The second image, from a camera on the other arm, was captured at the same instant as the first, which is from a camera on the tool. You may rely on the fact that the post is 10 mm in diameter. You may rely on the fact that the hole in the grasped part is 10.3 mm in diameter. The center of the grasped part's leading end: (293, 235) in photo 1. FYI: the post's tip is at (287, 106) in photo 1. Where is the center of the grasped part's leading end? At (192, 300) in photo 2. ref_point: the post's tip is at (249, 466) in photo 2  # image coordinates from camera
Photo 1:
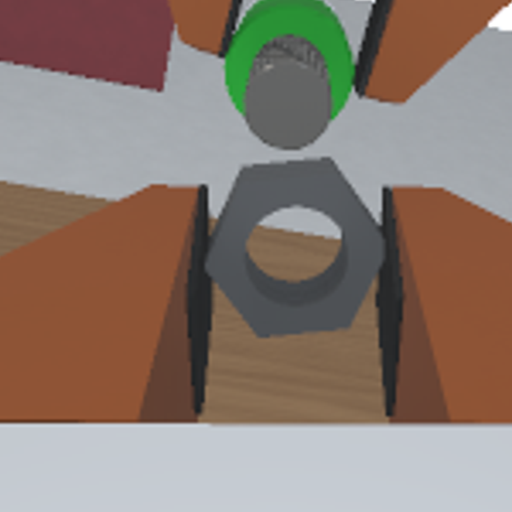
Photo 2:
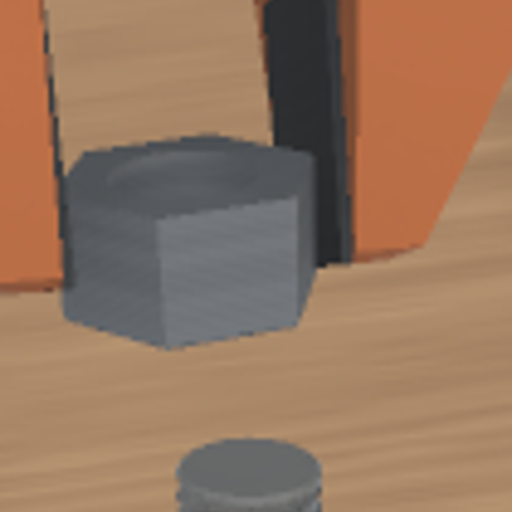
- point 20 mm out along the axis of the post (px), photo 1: (286, 142)

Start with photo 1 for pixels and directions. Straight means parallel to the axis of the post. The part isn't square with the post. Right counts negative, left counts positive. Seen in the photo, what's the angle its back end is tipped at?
-2.3°

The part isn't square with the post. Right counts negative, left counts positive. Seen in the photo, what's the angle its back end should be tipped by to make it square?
2.3°
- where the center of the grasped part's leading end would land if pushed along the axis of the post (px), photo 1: (293, 218)

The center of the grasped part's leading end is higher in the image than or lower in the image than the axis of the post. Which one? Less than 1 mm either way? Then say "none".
lower
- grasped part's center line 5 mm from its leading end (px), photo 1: (295, 248)
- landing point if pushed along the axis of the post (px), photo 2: (194, 395)
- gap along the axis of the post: 6.9 mm

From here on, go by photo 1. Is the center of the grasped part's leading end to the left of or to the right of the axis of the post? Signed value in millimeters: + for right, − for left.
0.6
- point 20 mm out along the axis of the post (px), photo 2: (249, 148)
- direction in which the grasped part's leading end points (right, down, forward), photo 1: [-0.05, -0.33, 0.94]

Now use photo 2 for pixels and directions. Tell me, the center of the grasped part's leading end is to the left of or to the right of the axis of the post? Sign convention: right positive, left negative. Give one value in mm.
-3.7

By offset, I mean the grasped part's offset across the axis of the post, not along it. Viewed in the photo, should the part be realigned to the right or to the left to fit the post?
Right
